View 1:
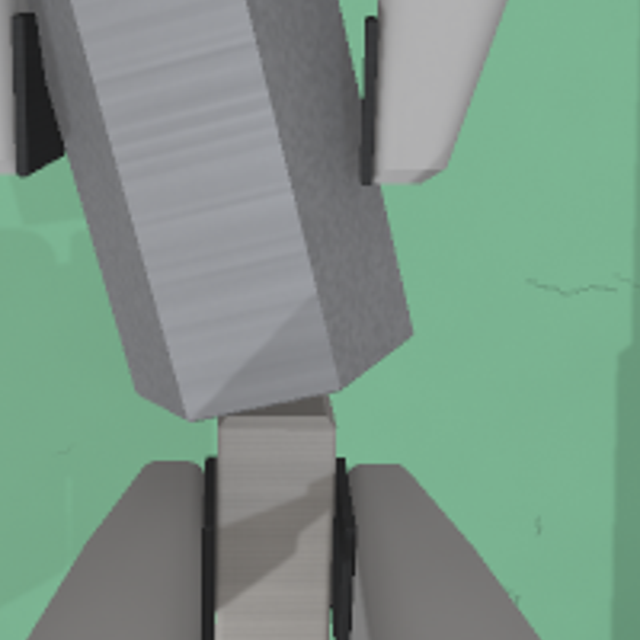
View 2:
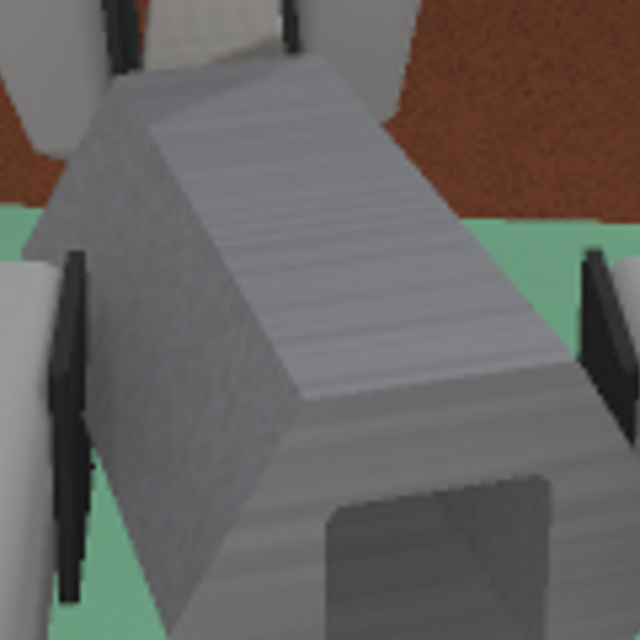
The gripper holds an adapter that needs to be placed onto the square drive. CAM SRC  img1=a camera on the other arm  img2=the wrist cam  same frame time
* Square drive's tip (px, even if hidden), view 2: (218, 219)
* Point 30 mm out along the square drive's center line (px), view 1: (281, 124)
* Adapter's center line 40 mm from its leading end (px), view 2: (388, 507)
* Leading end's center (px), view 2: (221, 226)
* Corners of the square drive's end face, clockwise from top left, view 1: (227, 385), (321, 386), (327, 416), (226, 415)
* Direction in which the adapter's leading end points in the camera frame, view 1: [0.25, 0.93, 0.26]
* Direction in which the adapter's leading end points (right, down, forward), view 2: [-0.27, -0.34, 0.90]
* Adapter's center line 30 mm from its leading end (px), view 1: (202, 92)
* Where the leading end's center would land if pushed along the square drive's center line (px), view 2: (221, 200)
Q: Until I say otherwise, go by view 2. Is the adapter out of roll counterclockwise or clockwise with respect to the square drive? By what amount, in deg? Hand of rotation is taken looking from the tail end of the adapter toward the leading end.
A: Clockwise, 5°
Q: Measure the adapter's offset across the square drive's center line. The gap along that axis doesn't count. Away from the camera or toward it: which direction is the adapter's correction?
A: Away from the camera.
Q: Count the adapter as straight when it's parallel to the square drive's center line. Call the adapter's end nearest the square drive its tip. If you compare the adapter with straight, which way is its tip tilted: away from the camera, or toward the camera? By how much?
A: Away from the camera, 2 degrees
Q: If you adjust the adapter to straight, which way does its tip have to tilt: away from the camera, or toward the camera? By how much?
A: Toward the camera, 2 degrees
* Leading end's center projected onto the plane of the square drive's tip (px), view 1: (272, 405)
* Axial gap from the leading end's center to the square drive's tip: 4 mm
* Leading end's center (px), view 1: (273, 367)
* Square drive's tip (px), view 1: (275, 400)
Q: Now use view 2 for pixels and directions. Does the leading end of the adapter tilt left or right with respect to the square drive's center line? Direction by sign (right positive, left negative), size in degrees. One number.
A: -15
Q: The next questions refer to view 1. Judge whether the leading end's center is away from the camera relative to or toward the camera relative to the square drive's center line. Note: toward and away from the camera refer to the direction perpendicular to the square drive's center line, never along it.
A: Toward
